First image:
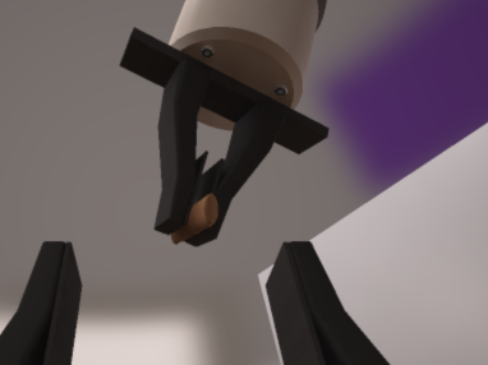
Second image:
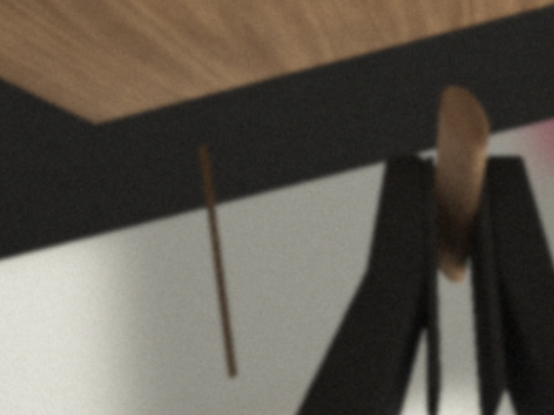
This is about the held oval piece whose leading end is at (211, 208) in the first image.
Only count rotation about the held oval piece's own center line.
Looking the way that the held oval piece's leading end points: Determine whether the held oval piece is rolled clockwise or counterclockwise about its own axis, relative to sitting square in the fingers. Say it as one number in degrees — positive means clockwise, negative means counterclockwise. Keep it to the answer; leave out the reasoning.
14.6
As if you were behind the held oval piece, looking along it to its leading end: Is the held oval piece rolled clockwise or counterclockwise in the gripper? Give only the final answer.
clockwise
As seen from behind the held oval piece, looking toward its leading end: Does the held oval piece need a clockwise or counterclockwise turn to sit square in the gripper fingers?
counterclockwise
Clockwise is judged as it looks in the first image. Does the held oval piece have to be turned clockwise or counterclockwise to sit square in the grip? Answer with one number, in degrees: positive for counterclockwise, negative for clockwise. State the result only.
-14.6
